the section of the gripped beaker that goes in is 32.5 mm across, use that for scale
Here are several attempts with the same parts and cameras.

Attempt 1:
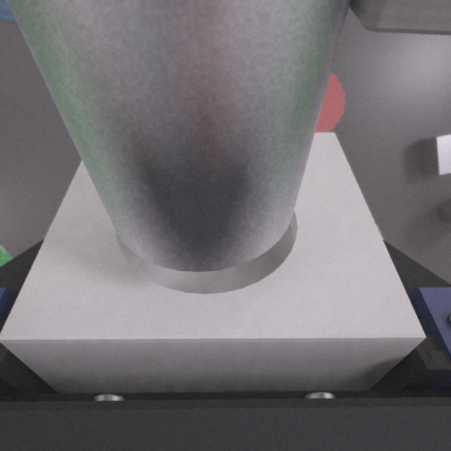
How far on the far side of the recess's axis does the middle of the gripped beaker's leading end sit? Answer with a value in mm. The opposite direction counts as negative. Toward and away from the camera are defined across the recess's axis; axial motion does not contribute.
-8

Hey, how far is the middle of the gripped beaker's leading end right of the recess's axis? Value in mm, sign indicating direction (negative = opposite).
-1

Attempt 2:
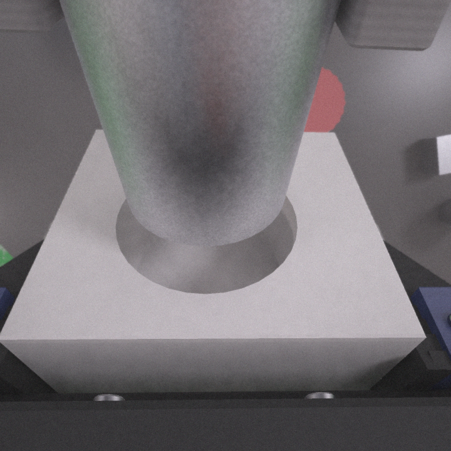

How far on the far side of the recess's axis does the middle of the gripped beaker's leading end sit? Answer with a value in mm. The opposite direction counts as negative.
0

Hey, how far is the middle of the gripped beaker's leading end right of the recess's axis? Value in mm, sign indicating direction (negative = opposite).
0

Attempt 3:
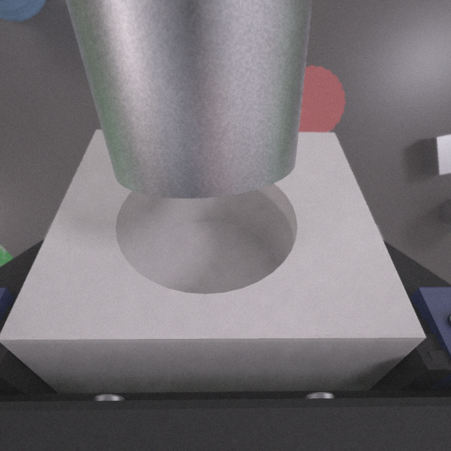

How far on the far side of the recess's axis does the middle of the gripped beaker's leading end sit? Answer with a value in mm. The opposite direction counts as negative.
-3

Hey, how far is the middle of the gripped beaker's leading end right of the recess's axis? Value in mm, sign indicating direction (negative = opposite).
0

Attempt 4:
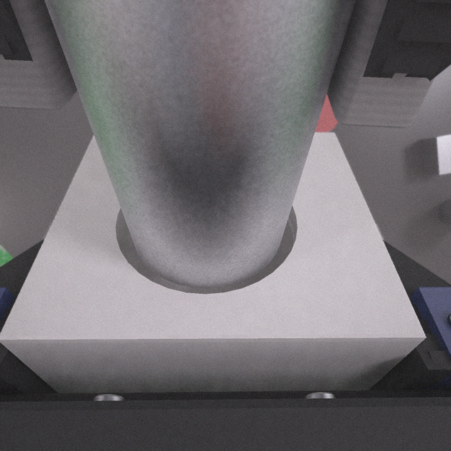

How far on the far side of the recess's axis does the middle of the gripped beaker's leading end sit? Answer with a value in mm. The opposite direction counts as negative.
-3

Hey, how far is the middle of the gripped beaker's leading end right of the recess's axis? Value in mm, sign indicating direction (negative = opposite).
0

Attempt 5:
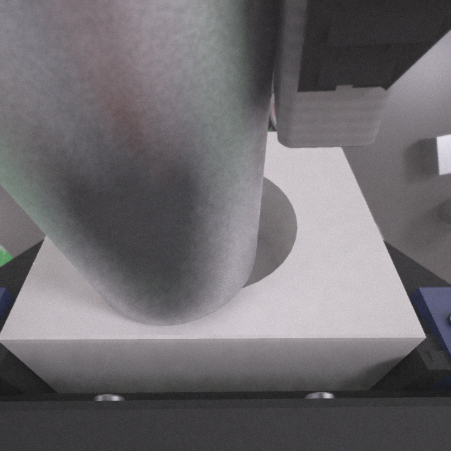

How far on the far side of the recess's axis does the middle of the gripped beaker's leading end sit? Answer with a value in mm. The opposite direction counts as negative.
-10

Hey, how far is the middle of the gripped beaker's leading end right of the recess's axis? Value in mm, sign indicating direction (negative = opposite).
-7

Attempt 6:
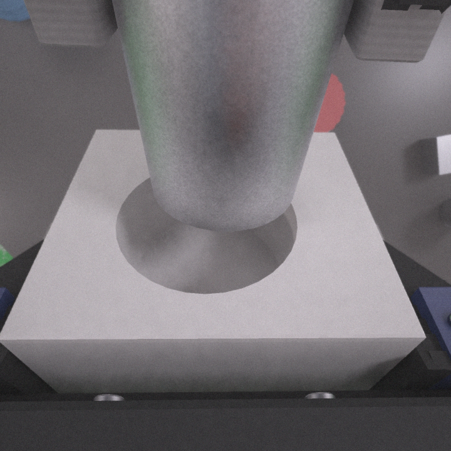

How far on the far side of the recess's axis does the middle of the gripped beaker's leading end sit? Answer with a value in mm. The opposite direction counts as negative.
6

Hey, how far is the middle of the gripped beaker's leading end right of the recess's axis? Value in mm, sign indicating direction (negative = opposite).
4

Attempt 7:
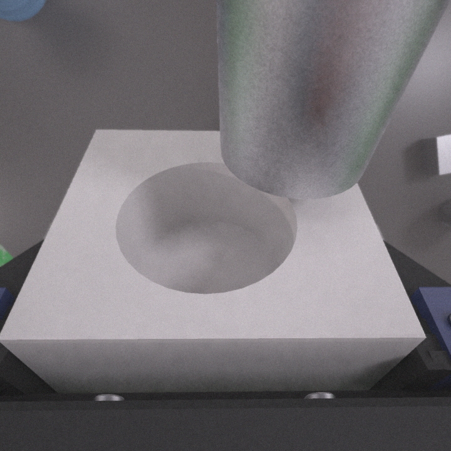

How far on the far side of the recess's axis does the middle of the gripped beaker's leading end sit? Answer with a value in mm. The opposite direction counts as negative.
13

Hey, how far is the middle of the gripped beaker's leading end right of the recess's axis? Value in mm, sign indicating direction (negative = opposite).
18

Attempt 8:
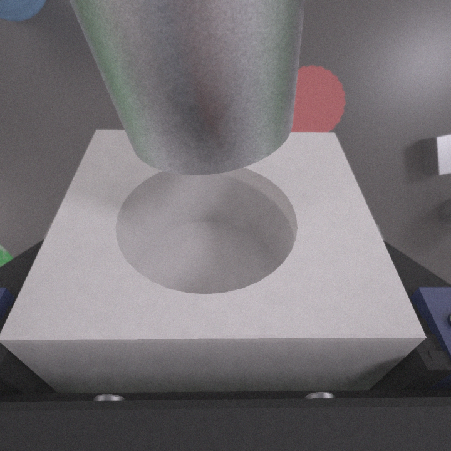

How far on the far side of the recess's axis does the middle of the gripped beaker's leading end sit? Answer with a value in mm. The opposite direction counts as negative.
8

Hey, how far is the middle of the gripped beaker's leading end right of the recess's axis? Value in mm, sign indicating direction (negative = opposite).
1
